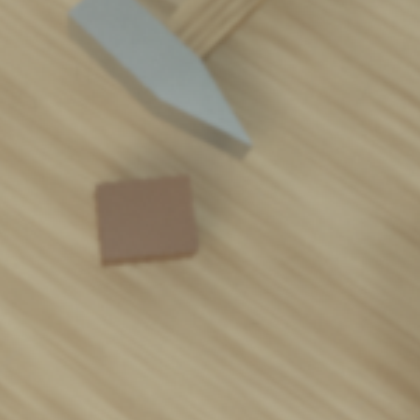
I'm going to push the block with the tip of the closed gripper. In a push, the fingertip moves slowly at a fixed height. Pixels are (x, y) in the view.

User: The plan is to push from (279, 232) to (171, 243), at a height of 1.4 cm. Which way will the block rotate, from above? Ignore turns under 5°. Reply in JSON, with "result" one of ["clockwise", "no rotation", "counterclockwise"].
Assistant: {"result": "clockwise"}
